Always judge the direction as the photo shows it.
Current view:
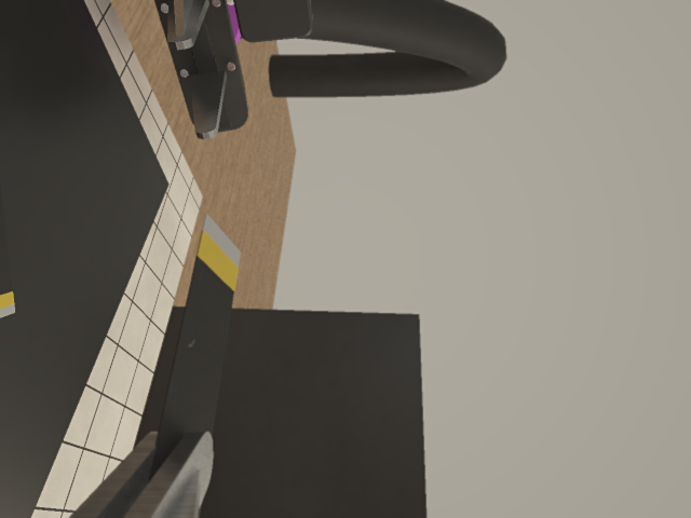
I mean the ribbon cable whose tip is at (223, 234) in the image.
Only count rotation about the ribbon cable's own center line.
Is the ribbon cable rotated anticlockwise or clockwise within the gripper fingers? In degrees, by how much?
Anticlockwise, 16°
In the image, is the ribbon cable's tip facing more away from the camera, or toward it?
Away
